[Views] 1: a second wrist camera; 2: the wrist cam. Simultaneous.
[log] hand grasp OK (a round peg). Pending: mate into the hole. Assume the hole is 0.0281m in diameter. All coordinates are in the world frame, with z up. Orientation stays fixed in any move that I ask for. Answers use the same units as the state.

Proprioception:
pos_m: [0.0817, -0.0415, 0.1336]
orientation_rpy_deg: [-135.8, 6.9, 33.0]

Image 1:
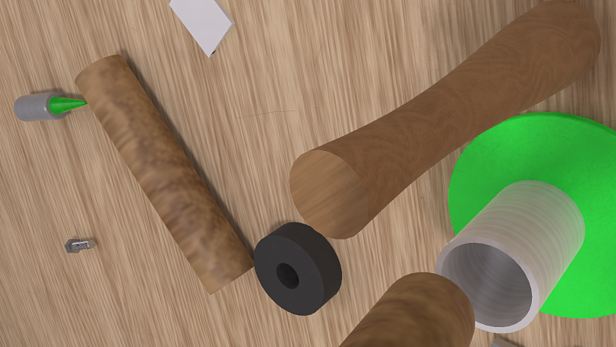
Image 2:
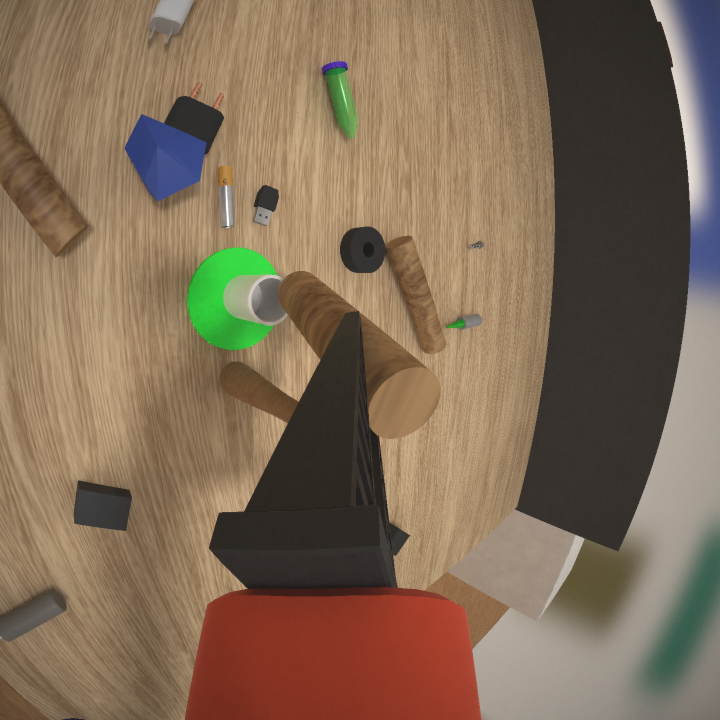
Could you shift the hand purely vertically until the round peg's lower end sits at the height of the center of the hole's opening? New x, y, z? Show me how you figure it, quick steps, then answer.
Now at [0.0817, -0.0415, 0.1336]
Move by [0.0000, 0.0000, -0.0150]
x: 0.0817 + 0.0000 = 0.0817
y: -0.0415 + 0.0000 = -0.0415
z: 0.1336 - 0.0150 = 0.1186
=> [0.0817, -0.0415, 0.1186]
